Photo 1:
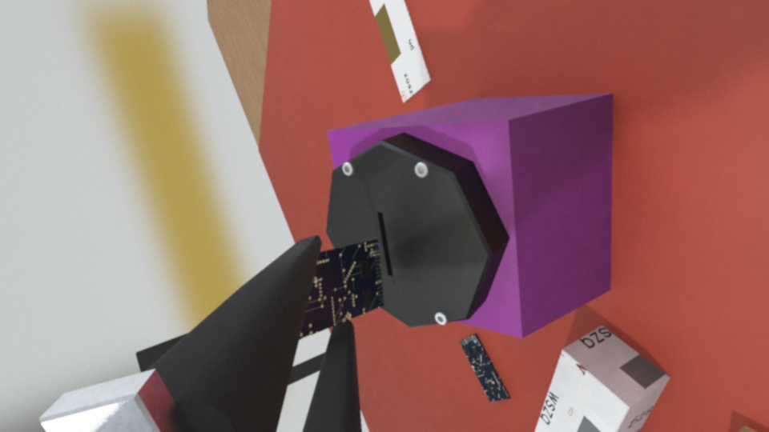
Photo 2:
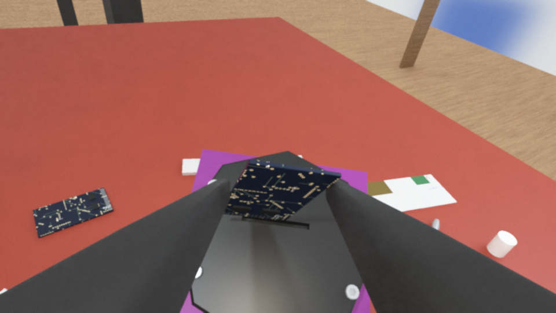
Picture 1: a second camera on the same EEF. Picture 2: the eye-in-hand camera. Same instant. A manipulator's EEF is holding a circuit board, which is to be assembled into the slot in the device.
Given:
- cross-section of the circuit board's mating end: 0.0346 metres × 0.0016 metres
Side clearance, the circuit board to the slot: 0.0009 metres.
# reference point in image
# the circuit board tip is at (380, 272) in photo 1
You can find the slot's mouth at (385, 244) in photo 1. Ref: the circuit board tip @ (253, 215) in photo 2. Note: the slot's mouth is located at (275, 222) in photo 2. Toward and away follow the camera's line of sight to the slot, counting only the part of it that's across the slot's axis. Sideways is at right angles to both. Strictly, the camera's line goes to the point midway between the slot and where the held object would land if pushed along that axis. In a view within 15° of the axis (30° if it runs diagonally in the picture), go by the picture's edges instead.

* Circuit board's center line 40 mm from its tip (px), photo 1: (321, 290)
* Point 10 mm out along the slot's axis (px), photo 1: (373, 252)
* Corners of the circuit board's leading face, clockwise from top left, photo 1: (375, 239), (378, 239), (384, 305), (381, 305)
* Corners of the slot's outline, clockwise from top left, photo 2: (242, 214), (309, 223), (309, 229), (241, 220)
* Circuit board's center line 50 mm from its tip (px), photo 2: (288, 178)
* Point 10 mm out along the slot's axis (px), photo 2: (277, 216)
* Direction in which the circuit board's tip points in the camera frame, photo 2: [-0.32, 0.44, 0.84]
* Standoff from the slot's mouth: 8.6 mm
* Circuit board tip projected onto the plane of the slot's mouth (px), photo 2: (253, 220)
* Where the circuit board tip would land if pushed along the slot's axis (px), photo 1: (389, 265)

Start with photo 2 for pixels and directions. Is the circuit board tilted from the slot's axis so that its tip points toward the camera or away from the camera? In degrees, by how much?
Toward, 2.3 degrees

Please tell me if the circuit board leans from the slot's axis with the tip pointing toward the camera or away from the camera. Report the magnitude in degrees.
Toward, 2.3 degrees

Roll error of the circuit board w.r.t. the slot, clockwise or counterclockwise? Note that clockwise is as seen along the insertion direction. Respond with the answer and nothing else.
Counterclockwise

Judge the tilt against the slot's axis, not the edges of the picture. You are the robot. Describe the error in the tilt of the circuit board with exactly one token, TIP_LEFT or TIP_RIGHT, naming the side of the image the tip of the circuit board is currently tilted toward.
TIP_LEFT

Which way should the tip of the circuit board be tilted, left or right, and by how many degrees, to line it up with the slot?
Right, 13.8 degrees
